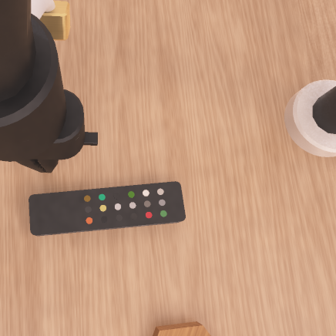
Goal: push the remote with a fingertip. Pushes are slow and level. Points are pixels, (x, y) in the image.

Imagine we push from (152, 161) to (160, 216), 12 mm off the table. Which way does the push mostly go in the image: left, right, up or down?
down

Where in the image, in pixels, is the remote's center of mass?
(106, 208)

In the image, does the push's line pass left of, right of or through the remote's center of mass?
Right of it

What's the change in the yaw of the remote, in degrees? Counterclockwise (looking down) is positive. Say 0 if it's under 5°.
-23
